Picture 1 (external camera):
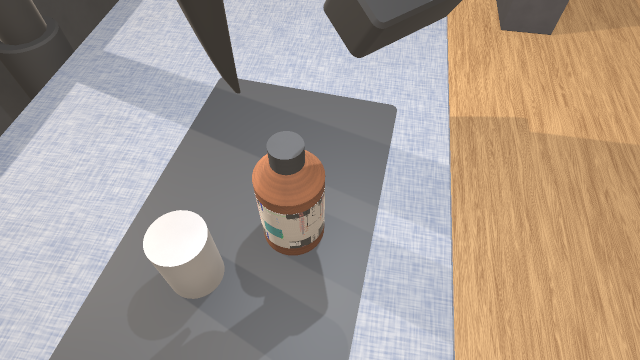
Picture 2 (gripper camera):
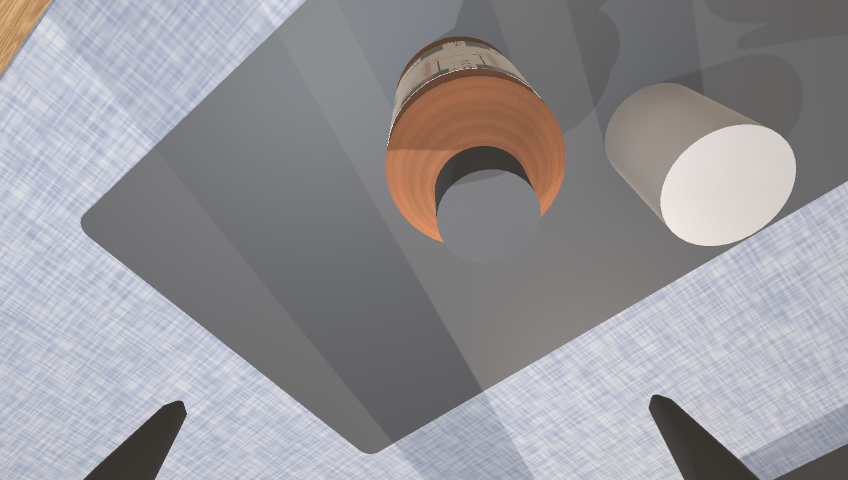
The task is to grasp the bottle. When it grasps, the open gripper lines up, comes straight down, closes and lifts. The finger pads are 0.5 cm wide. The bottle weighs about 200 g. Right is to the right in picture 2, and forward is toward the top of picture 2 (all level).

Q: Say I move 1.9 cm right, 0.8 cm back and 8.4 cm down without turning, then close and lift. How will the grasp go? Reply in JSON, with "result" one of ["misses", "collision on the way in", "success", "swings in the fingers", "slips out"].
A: {"result": "slips out"}

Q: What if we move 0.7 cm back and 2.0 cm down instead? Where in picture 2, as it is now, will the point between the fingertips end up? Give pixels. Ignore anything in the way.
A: [418, 360]

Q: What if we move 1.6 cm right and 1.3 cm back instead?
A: [499, 453]

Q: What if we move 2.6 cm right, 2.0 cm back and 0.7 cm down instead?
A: [543, 448]

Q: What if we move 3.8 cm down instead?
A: [418, 288]

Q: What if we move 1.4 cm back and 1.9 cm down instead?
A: [418, 387]

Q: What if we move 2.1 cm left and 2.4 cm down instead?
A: [321, 324]
